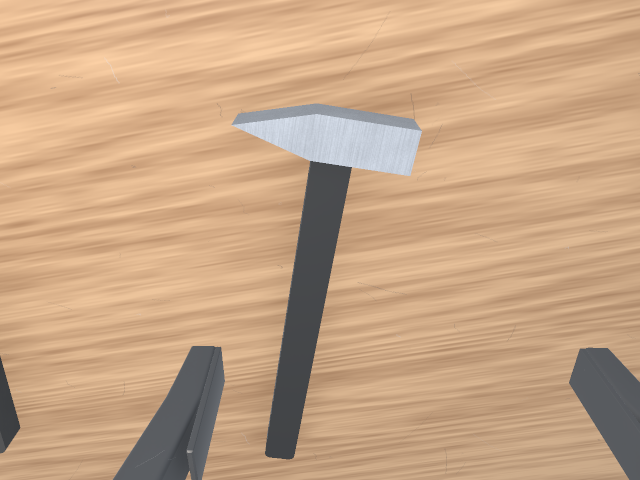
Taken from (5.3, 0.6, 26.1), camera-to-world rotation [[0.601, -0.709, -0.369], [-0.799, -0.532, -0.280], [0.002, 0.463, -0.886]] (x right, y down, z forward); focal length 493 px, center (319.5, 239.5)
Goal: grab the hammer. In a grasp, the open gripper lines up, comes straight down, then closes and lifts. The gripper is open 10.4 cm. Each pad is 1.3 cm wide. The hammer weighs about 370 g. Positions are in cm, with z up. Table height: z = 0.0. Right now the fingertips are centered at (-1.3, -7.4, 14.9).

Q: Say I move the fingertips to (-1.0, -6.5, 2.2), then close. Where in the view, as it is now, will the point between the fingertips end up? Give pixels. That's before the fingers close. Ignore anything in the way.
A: (355, 183)

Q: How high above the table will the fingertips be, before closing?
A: 2.2 cm

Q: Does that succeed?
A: No
